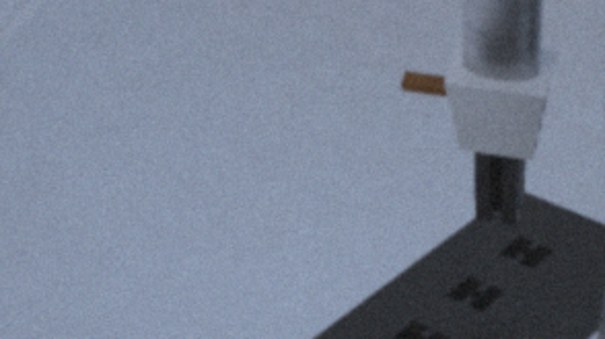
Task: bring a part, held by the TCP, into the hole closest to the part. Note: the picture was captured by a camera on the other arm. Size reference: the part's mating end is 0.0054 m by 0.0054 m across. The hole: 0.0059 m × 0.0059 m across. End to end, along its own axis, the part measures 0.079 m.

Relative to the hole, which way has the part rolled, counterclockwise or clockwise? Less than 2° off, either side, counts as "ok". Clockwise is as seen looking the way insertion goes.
Counterclockwise
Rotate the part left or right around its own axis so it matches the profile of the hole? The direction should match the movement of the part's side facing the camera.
Left
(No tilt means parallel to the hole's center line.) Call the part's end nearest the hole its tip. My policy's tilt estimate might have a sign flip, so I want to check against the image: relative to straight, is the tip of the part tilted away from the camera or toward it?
The tip is tilted away from the camera.
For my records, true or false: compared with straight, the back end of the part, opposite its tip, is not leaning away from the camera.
True
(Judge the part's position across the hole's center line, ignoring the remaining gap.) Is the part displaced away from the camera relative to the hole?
Yes
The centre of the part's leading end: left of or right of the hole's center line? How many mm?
Right, 2.2 mm
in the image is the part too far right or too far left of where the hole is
too far right
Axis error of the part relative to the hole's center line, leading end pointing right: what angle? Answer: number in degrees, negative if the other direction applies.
3
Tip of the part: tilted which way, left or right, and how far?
3° to the right
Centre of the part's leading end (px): [499, 207]
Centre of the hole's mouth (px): [475, 293]
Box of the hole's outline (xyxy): [445, 277, 505, 310]
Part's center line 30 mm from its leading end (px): [501, 30]
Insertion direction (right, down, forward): [-0.05, 0.77, 0.63]
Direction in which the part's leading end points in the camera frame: [0.03, 0.54, 0.84]
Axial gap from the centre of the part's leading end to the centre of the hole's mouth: 11.5 mm
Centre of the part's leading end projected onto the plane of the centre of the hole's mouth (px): [493, 279]
